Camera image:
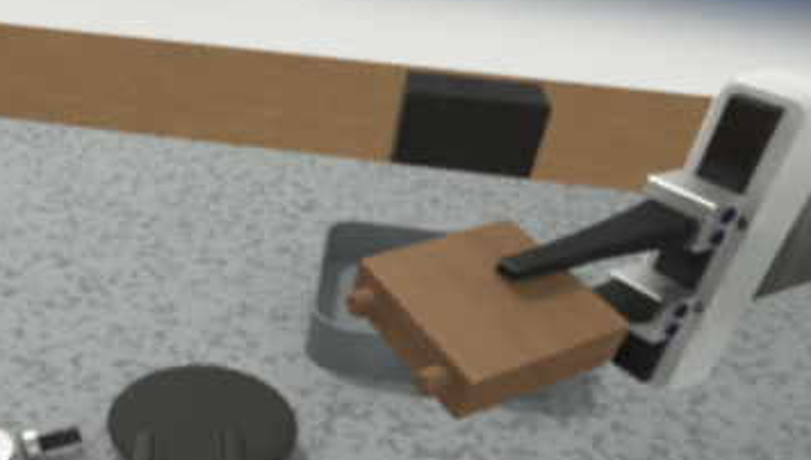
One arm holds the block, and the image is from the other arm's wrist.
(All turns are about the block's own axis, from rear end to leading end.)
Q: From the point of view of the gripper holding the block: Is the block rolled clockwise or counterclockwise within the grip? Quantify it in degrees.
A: 10.5 degrees counterclockwise
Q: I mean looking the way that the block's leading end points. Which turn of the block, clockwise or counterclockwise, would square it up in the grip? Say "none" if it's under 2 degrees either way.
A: Clockwise
